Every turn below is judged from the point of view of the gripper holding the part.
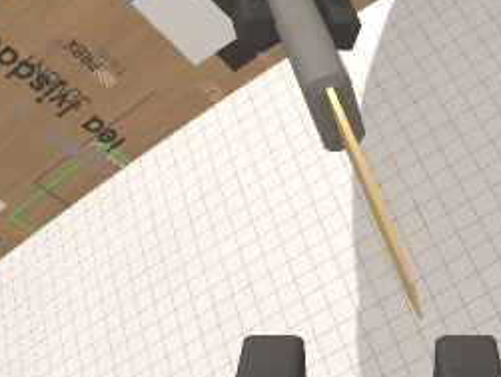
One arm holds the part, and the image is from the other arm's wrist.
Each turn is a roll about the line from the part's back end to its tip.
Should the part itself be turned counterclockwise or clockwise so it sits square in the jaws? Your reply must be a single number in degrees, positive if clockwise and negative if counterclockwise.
-29
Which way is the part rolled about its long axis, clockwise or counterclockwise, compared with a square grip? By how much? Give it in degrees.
29° clockwise
